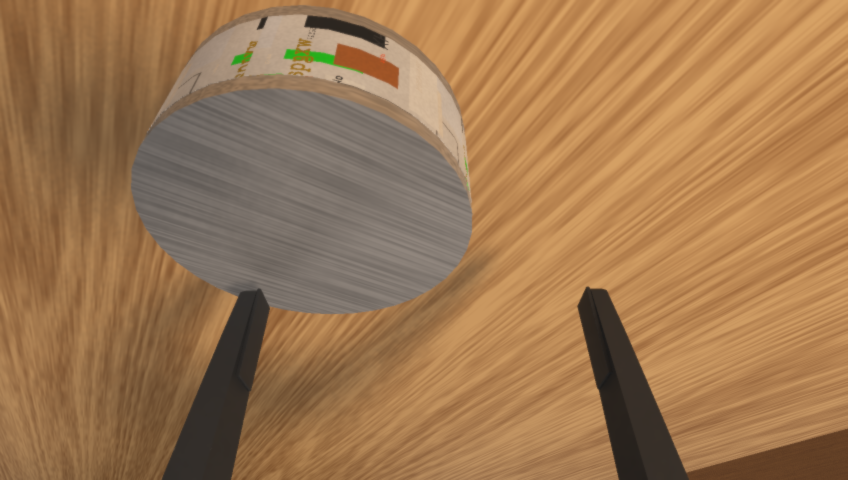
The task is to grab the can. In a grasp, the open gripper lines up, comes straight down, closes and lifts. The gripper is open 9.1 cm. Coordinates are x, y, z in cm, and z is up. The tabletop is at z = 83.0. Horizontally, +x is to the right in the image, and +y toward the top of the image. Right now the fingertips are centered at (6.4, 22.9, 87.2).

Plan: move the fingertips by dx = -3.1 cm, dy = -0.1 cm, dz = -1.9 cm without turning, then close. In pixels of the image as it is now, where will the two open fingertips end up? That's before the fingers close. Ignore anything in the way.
(179, 249) and (469, 247)

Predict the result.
It's held firmly, and lifts cleanly.

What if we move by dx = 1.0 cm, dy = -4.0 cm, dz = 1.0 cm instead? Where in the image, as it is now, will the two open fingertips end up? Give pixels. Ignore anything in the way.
(320, 386) and (588, 385)

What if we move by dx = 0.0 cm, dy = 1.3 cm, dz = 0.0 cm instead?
(253, 272) and (593, 270)

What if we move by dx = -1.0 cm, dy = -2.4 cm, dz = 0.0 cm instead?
(253, 337) and (532, 336)

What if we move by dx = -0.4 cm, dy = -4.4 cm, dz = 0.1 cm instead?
(286, 367) and (540, 365)

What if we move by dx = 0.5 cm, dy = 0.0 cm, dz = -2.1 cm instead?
(295, 242) and (583, 240)
